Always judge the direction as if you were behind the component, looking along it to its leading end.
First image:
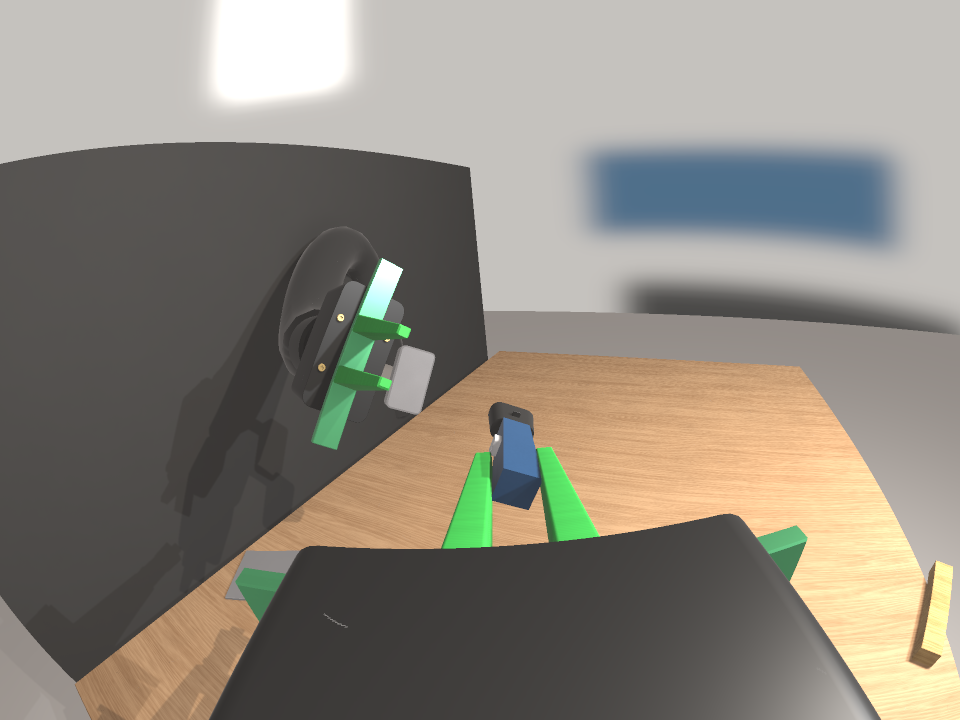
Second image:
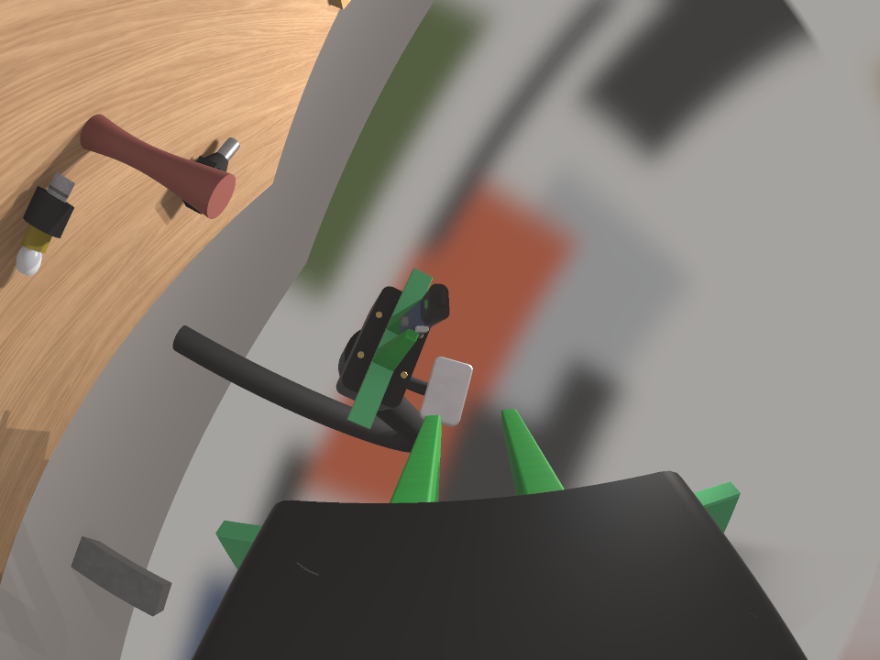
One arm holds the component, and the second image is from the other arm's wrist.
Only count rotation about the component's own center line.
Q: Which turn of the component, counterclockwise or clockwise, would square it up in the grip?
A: counterclockwise
